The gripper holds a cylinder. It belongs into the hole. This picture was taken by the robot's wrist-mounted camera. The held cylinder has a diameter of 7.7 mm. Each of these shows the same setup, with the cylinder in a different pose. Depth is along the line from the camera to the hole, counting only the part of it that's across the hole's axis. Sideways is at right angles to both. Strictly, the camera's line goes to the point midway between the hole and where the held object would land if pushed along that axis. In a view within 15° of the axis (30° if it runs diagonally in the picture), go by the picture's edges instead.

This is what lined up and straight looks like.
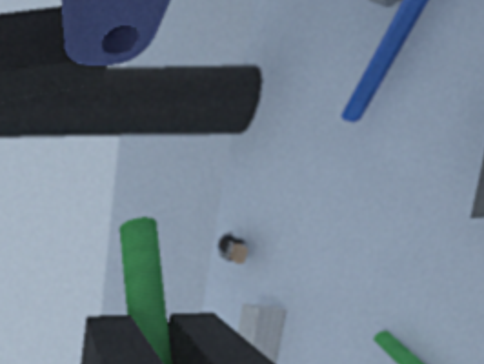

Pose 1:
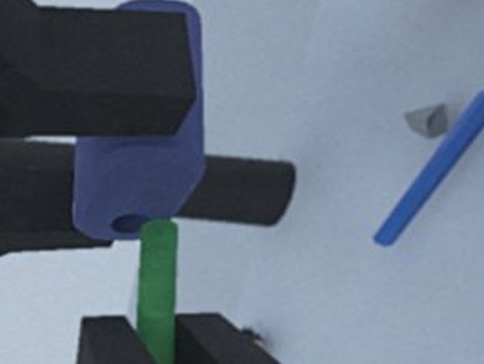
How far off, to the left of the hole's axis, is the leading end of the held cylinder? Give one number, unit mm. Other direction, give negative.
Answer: -6
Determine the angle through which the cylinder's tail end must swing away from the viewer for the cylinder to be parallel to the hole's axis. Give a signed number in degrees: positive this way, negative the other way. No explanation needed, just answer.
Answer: 1
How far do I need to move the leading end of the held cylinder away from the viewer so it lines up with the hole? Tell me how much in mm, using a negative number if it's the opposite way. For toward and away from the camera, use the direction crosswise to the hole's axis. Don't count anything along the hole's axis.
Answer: -2
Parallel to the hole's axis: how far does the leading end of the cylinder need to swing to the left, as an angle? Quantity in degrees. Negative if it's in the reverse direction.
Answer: 2
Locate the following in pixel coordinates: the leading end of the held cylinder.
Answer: (159, 229)
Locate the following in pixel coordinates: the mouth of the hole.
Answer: (130, 224)
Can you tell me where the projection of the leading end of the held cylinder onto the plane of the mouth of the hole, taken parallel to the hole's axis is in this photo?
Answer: (159, 227)

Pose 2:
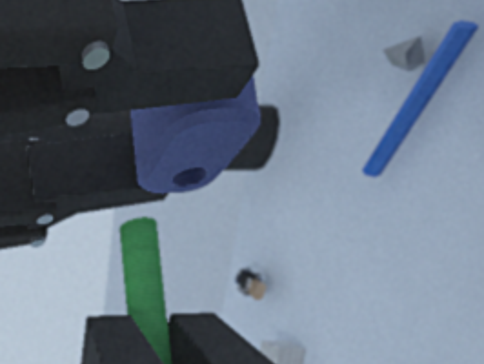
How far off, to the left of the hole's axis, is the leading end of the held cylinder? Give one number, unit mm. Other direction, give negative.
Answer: 12
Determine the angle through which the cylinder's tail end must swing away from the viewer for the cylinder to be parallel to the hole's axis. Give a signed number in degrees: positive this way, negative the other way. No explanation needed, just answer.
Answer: 0
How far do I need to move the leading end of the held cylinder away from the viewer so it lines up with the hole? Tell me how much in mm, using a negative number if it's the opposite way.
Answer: 24
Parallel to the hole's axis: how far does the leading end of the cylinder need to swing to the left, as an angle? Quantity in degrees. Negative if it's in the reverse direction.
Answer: 0
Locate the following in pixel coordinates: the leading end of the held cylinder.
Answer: (137, 225)
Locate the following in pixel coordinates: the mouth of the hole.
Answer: (189, 177)
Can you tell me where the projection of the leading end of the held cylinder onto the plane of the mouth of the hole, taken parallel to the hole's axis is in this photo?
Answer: (129, 136)

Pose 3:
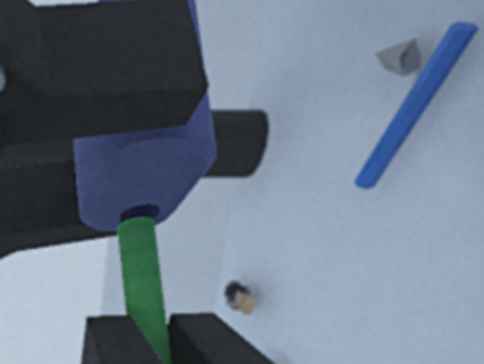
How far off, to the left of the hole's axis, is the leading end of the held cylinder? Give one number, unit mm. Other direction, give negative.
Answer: 1
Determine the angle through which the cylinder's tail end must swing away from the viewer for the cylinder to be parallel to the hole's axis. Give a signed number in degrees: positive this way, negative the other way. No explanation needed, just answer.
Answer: 0
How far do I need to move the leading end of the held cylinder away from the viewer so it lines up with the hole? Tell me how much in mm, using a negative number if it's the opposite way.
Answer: -1
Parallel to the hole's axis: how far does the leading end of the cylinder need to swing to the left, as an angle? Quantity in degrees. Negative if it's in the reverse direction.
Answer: 0
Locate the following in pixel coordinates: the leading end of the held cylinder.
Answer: (135, 225)
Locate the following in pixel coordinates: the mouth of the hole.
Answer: (139, 214)
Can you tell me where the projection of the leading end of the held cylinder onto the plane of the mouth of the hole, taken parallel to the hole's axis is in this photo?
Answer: (134, 217)

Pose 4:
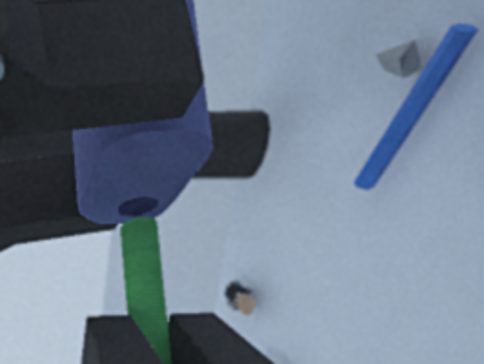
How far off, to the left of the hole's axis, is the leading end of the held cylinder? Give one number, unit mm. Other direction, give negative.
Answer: 0
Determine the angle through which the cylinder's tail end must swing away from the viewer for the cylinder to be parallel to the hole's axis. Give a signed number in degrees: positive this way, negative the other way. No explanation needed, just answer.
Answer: 0
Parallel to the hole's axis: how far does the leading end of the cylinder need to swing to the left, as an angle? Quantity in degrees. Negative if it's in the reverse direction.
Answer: 0
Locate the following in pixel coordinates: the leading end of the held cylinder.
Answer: (138, 226)
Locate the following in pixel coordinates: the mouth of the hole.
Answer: (137, 207)
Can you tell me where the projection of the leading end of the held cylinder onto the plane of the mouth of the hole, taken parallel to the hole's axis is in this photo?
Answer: (136, 207)

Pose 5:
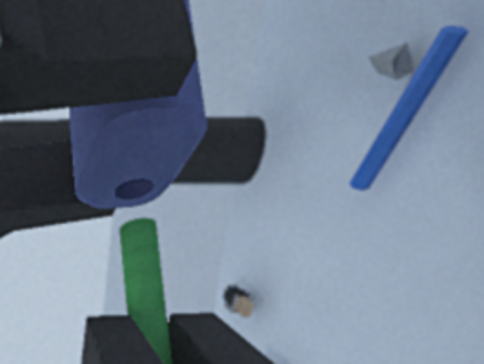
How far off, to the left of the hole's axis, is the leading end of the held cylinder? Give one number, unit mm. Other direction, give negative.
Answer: 0
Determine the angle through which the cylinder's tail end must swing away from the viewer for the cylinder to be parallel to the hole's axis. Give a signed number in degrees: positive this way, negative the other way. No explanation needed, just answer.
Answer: 0
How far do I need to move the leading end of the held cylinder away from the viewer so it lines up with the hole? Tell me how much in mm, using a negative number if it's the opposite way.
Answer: 0
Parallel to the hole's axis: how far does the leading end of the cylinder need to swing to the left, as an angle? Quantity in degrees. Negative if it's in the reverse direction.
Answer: 0
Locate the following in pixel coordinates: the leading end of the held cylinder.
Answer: (137, 226)
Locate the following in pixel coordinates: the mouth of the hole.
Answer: (133, 190)
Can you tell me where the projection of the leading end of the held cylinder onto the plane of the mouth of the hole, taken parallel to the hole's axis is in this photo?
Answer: (133, 190)

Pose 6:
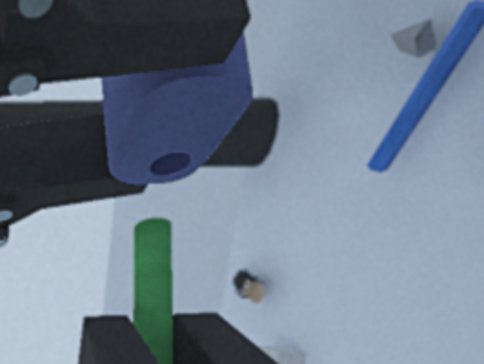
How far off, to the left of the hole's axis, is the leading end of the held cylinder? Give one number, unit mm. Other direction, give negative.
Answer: 5
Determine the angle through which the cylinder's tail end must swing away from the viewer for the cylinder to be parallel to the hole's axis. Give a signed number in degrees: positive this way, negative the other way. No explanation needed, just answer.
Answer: 3
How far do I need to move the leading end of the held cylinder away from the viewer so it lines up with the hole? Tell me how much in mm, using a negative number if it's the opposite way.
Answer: -2
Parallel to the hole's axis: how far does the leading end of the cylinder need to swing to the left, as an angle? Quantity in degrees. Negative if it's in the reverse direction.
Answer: 5
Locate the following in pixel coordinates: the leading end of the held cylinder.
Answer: (152, 226)
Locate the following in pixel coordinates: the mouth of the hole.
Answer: (170, 165)
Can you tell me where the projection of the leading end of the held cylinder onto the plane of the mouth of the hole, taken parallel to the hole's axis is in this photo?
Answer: (147, 175)

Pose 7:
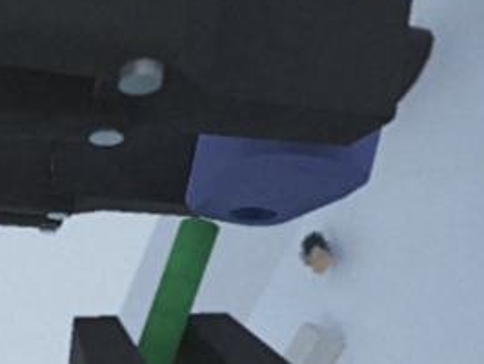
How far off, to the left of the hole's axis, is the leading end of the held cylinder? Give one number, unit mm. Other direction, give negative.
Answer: 9
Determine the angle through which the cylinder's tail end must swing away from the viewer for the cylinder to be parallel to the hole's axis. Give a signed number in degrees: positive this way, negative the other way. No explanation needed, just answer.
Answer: 6
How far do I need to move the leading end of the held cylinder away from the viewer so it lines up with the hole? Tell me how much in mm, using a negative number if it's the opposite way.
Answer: -4
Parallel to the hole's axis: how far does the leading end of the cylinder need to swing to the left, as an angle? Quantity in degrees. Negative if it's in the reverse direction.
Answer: 6
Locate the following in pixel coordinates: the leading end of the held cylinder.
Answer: (199, 225)
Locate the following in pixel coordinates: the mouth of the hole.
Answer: (252, 215)
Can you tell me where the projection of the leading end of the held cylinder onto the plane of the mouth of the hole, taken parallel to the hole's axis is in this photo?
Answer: (201, 218)
